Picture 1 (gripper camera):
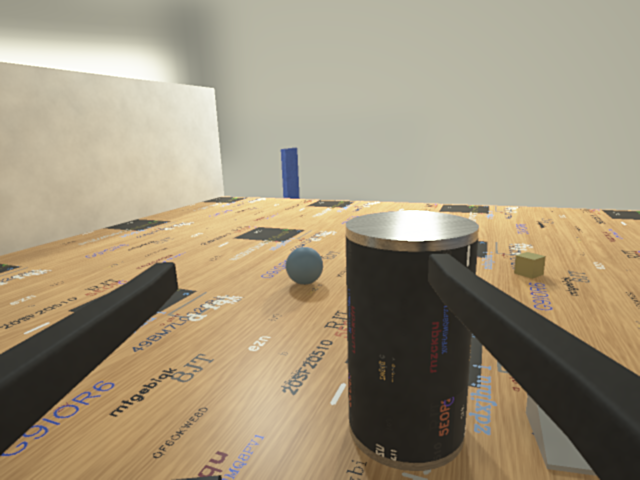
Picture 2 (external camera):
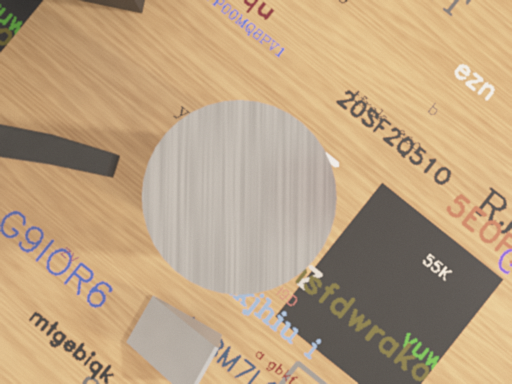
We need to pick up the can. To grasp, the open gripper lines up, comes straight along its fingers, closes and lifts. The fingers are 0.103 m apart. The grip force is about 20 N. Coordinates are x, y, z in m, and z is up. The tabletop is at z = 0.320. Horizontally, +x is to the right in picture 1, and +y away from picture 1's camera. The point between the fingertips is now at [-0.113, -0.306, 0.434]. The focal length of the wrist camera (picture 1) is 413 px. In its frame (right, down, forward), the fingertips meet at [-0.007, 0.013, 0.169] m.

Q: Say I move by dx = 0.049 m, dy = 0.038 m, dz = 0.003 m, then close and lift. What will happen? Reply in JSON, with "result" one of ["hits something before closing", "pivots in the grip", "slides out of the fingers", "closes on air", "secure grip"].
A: {"result": "secure grip"}

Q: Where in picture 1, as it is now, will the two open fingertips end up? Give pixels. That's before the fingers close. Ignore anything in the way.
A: [300, 242] and [508, 236]

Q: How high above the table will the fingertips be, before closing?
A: 0.116 m
